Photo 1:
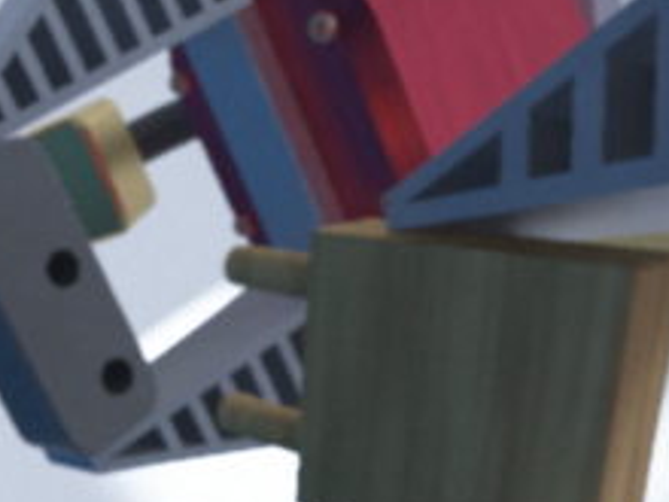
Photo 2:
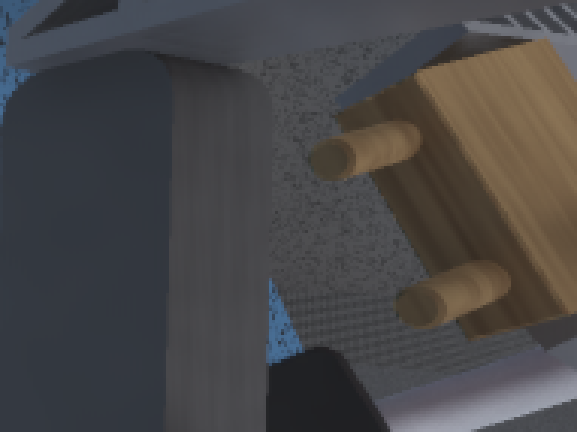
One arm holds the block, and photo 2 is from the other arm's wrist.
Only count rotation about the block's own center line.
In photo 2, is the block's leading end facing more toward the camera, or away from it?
Toward

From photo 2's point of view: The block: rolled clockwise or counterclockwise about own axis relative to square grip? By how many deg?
Clockwise, 14 degrees
